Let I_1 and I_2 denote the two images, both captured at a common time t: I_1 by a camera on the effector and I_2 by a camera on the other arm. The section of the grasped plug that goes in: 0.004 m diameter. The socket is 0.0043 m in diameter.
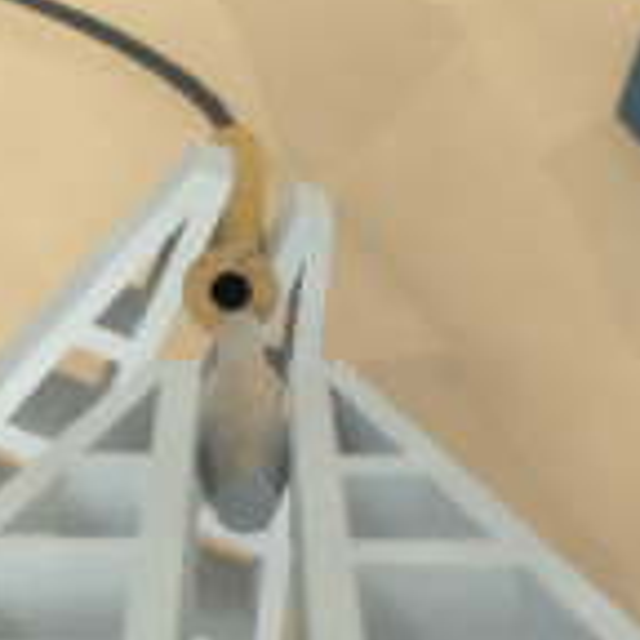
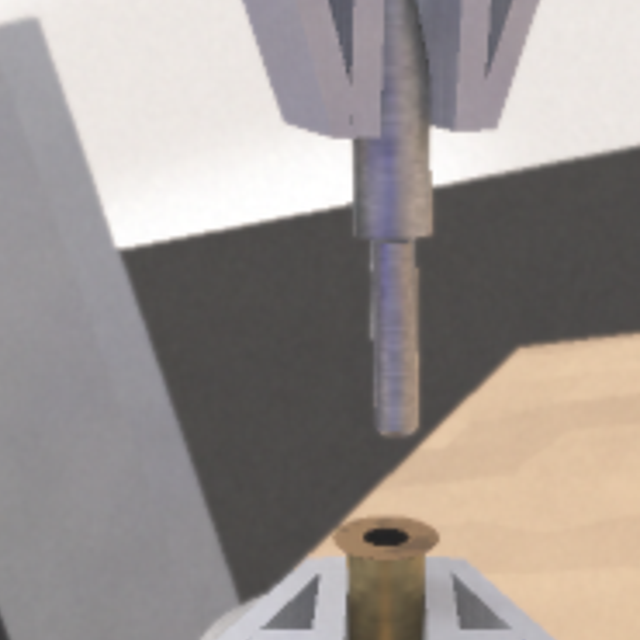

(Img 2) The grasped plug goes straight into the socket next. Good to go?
No. Swing the grasped plug's rear end 4 degrees to the near side, pivoting on its leading end. Move the grasped plug 1.0 mm left and 0.5 mm to the near side. Then guide it straight in.
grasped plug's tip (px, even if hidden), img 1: (241, 329)
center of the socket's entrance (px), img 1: (230, 291)
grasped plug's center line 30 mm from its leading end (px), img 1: (244, 452)
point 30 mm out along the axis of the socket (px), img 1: (227, 424)
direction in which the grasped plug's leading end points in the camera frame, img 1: [0.00, -0.12, 0.99]
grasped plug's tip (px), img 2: (397, 432)
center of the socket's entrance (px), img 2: (385, 537)
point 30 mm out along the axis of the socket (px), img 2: (385, 214)
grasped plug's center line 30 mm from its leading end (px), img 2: (389, 96)
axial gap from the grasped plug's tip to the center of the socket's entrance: 9.9 mm
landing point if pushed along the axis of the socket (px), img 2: (397, 535)
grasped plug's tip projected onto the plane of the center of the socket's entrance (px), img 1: (242, 291)
